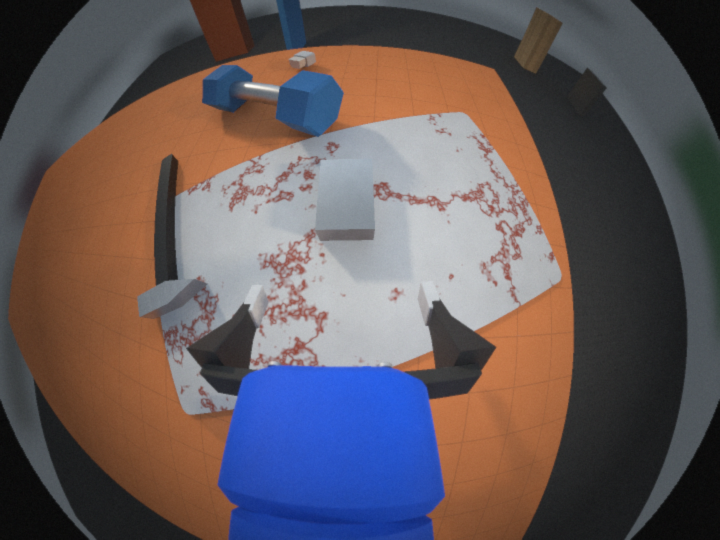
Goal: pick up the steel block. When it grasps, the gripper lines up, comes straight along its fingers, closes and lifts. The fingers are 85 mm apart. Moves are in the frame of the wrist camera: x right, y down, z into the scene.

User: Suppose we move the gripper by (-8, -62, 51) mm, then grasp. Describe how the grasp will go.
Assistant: It's held firmly, and lifts cleanly.

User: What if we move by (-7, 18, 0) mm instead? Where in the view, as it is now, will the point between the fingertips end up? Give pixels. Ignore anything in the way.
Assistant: (328, 325)

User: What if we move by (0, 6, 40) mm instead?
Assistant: (345, 296)
